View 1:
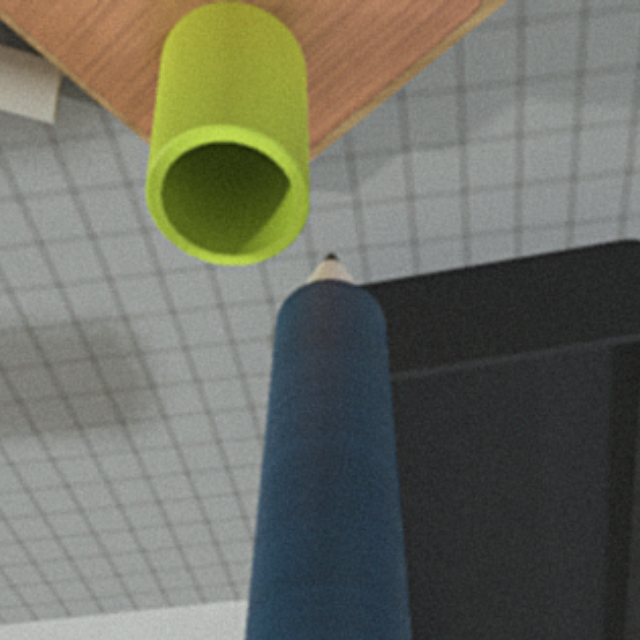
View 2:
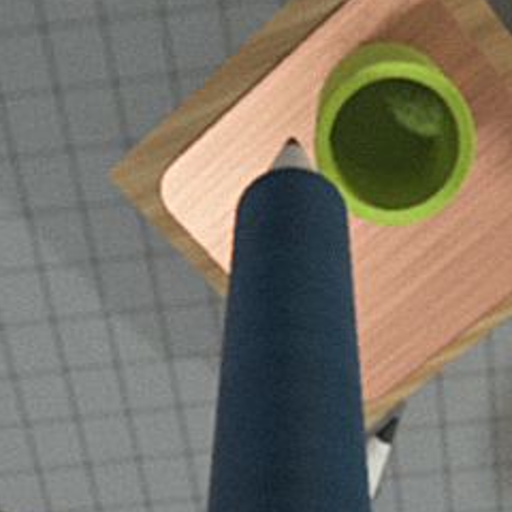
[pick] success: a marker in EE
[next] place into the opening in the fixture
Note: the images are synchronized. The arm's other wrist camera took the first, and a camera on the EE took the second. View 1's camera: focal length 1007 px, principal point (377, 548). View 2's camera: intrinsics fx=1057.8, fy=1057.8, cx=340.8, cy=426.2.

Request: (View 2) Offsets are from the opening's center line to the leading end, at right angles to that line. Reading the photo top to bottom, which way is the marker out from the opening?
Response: Toward the top

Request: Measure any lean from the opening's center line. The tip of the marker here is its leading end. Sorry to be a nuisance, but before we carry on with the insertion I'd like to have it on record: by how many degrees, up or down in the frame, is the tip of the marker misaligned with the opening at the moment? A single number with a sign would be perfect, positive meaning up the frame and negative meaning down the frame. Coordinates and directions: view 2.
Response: +15.2°

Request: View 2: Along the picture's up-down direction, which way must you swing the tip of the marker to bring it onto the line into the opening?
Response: Downward

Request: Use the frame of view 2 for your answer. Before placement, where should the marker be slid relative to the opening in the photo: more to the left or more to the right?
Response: It should be slid more to the right.

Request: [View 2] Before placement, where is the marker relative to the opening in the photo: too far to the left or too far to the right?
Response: It's too far to the left.

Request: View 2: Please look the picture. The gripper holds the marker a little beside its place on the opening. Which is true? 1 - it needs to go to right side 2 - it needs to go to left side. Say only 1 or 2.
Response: 1
